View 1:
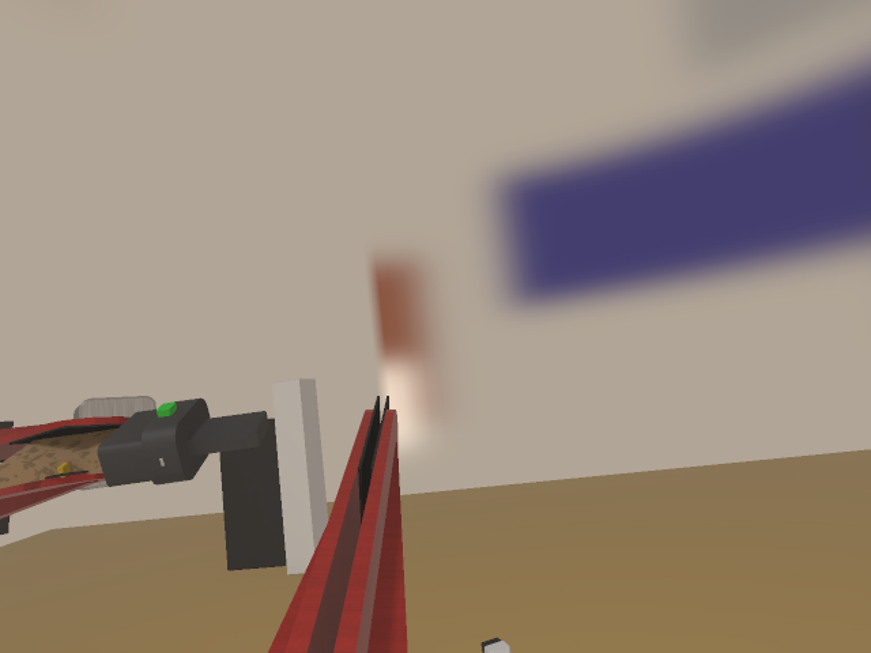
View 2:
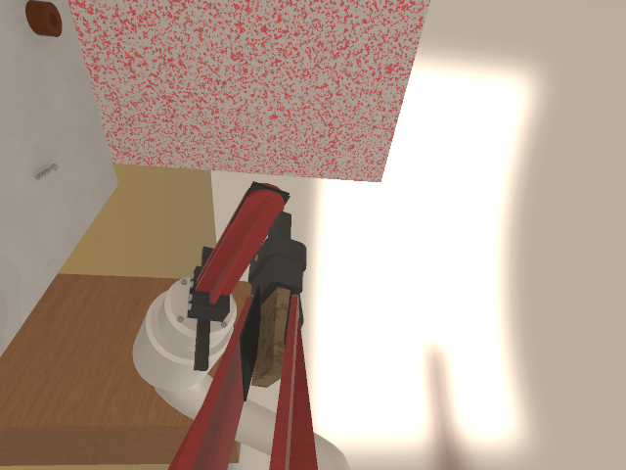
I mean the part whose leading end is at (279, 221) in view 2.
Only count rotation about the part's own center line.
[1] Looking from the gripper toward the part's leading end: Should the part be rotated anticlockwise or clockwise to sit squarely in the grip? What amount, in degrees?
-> anticlockwise, 29°
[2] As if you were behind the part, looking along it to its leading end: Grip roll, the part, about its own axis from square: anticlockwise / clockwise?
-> clockwise
